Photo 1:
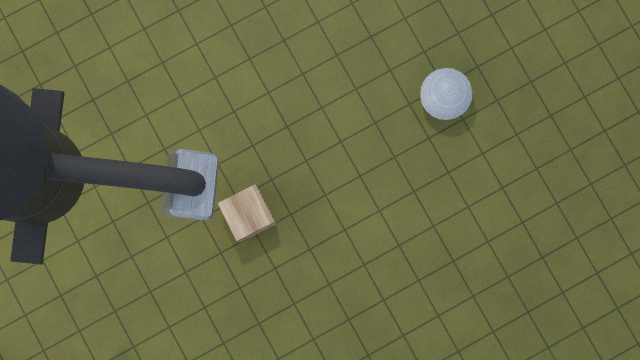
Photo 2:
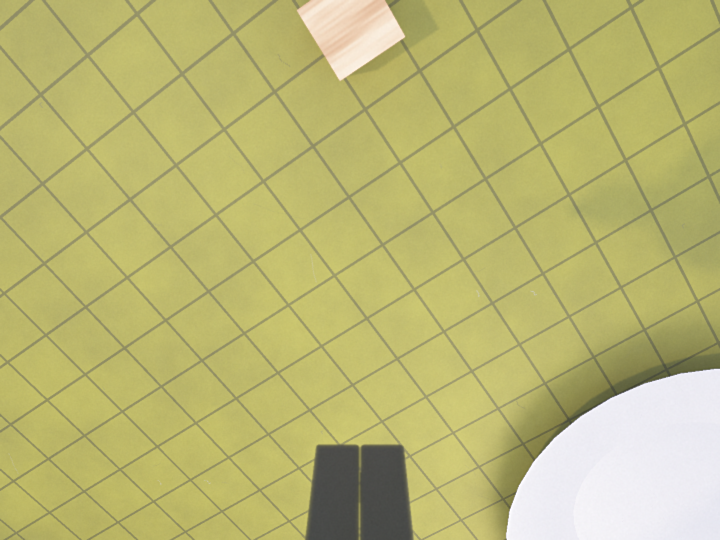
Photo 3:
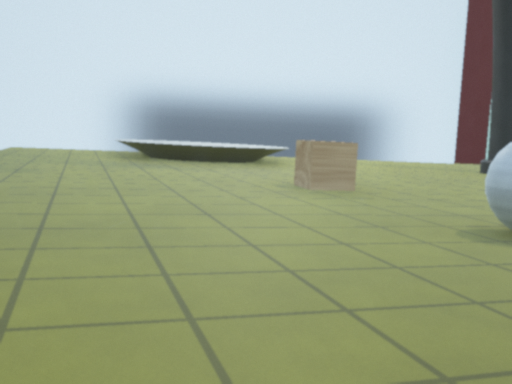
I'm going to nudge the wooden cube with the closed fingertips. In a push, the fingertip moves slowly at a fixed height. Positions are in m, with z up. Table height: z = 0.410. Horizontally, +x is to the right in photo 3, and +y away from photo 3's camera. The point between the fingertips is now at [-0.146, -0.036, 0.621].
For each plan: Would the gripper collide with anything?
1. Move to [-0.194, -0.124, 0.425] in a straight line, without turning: Yes
